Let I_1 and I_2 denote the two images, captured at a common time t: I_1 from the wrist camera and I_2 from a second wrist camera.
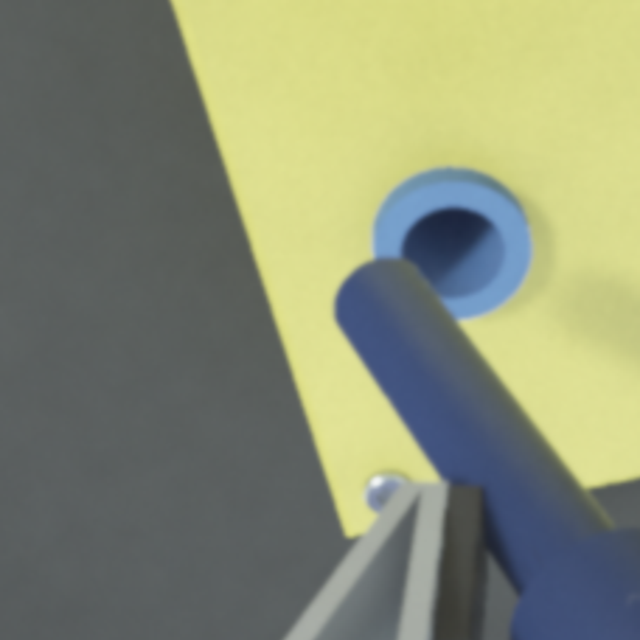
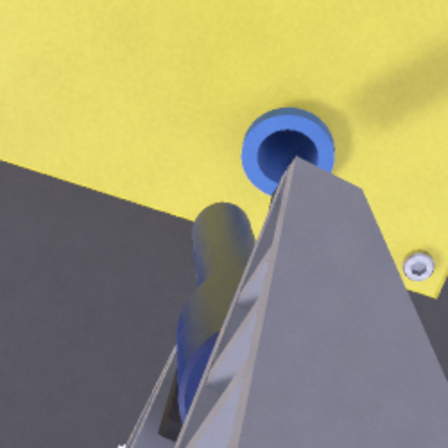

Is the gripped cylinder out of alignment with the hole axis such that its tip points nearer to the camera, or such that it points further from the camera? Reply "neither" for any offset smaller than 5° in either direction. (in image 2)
further
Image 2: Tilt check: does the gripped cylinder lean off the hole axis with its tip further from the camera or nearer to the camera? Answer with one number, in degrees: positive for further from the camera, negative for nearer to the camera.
17
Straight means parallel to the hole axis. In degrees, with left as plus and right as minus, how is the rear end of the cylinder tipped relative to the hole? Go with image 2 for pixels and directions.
-7°
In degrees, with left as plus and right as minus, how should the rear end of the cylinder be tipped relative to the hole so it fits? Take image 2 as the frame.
+7°
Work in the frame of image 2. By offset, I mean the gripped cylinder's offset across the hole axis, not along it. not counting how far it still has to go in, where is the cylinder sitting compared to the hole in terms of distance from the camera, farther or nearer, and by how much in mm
farther, 4 mm
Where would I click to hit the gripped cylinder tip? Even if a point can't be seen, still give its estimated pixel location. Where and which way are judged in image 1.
(376, 297)
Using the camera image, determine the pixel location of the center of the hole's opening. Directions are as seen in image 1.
(452, 253)
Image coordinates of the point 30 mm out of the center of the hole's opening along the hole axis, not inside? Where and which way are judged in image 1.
(481, 458)
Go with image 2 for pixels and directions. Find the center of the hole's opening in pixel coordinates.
(287, 157)
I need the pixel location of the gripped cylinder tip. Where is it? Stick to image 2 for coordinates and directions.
(221, 229)
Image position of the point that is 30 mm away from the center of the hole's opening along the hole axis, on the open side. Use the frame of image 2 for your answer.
(276, 266)
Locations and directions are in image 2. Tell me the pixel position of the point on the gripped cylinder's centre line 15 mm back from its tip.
(227, 259)
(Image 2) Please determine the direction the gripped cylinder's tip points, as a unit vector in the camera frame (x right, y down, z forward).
[-0.19, -0.04, 0.98]
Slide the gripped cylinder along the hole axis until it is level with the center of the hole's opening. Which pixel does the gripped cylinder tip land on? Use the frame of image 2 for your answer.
(232, 176)
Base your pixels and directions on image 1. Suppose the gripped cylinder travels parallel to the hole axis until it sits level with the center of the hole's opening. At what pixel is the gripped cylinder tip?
(369, 199)
